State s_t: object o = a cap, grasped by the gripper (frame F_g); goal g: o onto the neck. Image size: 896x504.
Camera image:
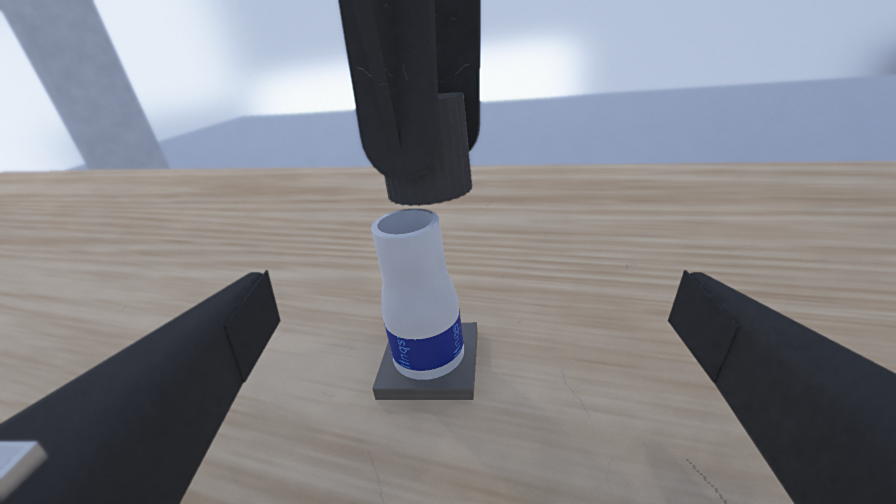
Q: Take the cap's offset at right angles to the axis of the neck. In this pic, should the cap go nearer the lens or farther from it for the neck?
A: Nearer
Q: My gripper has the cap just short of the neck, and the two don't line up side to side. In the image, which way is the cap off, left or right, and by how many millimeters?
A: Right, 9.1 mm
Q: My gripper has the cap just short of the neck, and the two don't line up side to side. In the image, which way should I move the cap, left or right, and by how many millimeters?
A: Left, 9.1 mm
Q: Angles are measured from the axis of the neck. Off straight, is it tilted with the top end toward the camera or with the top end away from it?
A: Top away
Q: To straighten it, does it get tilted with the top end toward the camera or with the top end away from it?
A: Top toward
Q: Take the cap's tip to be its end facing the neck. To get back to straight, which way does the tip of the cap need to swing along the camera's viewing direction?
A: Away from the camera
